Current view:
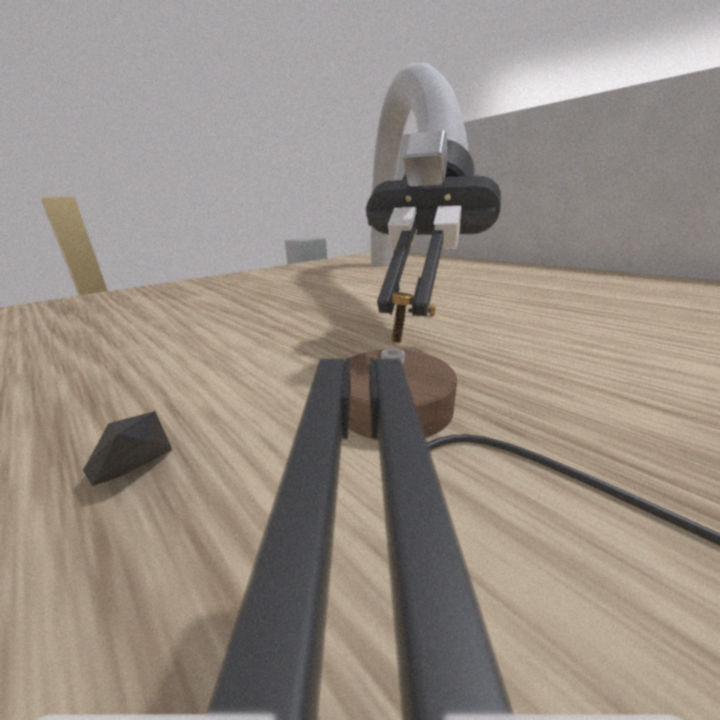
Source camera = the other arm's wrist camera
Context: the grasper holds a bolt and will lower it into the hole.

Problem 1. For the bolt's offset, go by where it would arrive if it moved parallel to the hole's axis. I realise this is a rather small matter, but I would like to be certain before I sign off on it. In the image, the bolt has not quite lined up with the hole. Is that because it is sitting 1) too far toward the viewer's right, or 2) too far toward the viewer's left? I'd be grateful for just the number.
1
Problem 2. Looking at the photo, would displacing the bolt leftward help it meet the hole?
Yes
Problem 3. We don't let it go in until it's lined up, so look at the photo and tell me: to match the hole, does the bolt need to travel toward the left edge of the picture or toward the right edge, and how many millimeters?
Toward the left edge, 2 mm
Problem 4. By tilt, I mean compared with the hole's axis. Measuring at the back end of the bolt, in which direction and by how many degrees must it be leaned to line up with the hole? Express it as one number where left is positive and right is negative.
+7°
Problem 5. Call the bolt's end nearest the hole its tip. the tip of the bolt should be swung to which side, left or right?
right
